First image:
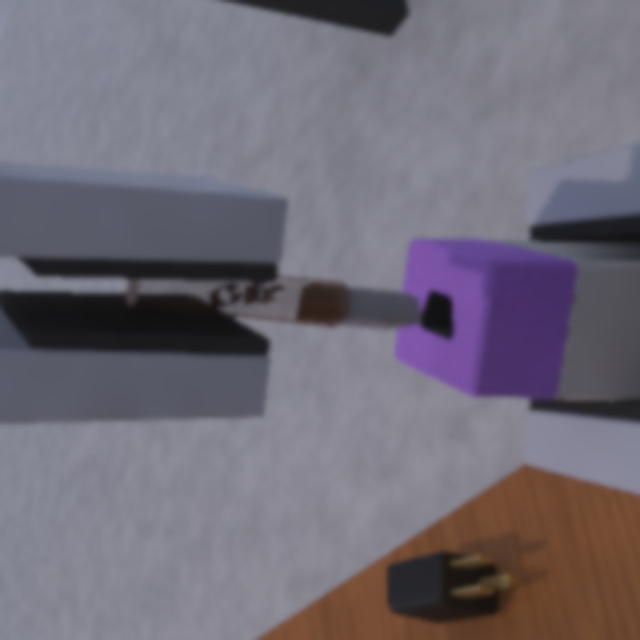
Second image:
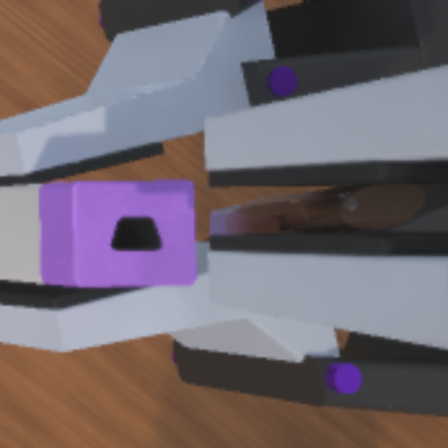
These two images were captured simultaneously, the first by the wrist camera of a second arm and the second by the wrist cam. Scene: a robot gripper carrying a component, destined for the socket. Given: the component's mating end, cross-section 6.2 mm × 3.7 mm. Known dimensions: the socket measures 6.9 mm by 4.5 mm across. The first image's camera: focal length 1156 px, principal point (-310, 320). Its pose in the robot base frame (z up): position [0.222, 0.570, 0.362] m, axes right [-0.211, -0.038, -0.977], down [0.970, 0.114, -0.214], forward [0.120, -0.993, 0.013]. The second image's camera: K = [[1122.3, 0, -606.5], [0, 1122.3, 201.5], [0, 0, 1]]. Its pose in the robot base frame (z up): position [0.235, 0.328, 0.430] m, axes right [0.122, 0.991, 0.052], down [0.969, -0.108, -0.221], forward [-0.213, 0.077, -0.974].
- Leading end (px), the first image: (412, 312)
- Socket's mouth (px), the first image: (438, 313)
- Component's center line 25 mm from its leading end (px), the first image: (158, 285)
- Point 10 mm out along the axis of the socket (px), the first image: (342, 311)
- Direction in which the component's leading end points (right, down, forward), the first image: [0.97, 0.12, -0.21]
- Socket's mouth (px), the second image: (136, 233)
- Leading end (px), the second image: (224, 222)
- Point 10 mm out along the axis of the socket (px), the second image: (188, 234)
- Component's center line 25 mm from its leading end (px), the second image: (364, 207)
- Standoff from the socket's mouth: 6.4 mm
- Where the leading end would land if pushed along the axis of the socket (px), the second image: (189, 222)
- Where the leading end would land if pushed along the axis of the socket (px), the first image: (478, 314)
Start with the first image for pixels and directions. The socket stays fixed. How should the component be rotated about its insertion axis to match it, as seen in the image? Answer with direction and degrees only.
clockwise 16 degrees
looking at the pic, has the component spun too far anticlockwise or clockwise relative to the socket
anticlockwise
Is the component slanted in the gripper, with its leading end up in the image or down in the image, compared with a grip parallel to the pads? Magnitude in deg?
Down, 4 deg
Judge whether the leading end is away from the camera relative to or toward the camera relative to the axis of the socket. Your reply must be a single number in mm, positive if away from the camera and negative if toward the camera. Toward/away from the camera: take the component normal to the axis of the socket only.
-7.6
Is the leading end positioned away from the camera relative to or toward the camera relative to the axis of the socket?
Toward
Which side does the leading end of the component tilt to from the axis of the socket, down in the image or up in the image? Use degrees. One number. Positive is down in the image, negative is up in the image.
5
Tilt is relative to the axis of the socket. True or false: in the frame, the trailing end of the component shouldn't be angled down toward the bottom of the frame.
False
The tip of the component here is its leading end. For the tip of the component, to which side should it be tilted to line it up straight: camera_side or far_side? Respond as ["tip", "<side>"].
["tip", "far_side"]
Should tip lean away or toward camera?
away
